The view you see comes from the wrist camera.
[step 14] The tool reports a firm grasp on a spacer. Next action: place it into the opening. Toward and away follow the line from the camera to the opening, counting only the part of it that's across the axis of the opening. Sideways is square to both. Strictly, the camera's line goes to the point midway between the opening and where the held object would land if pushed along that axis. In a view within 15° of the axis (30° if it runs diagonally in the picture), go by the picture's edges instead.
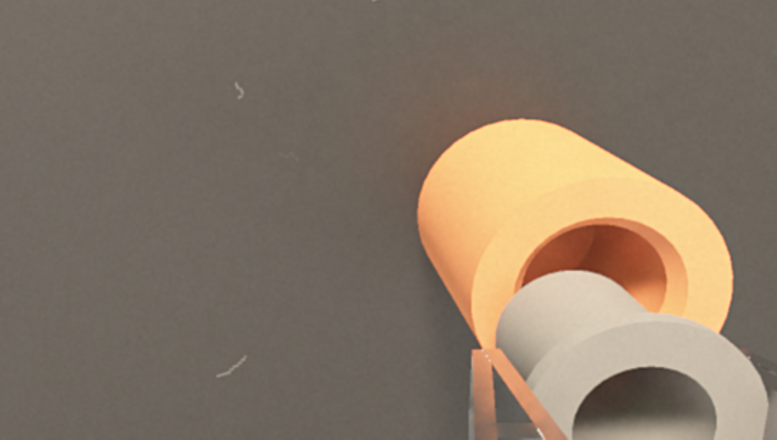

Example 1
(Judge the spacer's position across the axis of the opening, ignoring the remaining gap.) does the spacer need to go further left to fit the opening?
no
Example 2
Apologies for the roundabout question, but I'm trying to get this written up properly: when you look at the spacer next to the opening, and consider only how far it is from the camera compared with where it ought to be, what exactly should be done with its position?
Move it closer to the camera
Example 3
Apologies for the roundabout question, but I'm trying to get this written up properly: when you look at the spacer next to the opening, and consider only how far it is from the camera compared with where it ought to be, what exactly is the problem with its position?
It's too far from the camera
